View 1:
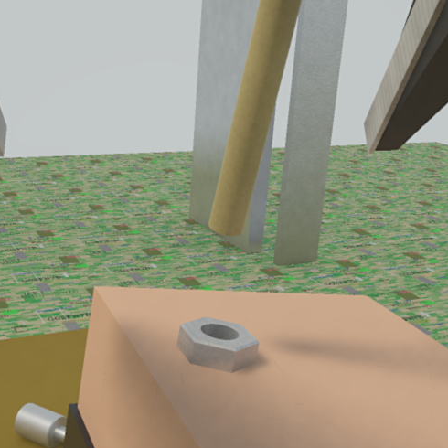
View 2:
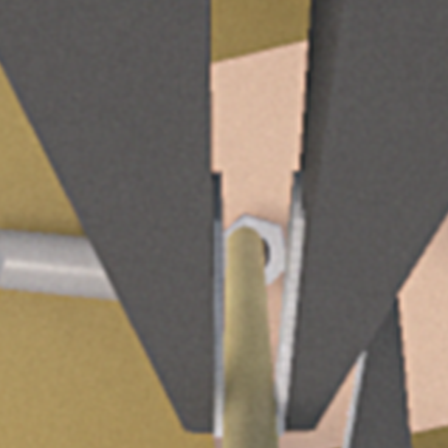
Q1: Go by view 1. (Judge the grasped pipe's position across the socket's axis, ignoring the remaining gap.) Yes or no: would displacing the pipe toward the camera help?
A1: Yes
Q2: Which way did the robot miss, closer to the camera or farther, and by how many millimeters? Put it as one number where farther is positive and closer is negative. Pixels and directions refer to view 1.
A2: +2 mm
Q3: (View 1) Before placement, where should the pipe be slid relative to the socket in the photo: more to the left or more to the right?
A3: It should be slid more to the right.
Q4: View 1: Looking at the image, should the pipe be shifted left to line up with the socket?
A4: No
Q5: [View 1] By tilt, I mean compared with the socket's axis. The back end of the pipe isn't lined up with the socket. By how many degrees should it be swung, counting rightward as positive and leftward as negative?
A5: -2.7°
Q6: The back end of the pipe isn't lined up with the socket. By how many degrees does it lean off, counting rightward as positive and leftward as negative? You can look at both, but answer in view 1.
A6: +2.7°
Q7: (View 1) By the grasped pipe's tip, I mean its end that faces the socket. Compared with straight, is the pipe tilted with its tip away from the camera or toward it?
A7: It's tilted with its tip away from the camera.
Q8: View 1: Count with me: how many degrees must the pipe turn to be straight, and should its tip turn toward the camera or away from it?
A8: 12.3 degrees, toward the camera.
